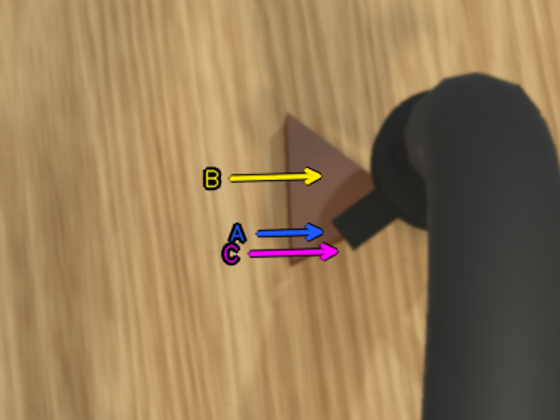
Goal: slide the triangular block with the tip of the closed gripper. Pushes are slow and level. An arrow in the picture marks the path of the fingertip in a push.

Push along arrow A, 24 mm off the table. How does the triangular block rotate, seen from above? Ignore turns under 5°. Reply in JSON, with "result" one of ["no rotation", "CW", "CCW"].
{"result": "CCW"}
